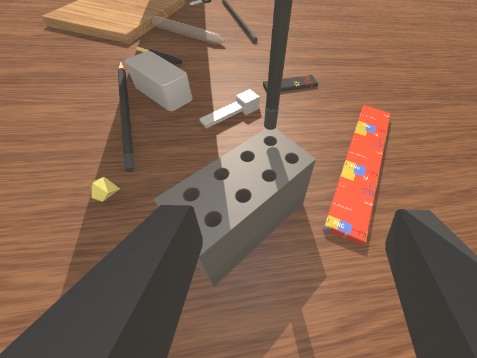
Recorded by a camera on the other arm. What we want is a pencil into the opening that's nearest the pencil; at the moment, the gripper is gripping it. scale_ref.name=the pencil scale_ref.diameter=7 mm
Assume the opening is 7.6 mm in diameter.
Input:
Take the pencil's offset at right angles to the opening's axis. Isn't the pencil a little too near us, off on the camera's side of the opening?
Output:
No
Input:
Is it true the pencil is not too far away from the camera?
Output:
No
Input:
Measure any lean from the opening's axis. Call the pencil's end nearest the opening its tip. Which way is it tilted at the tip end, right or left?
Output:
left
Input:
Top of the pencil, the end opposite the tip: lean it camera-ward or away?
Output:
Camera-ward
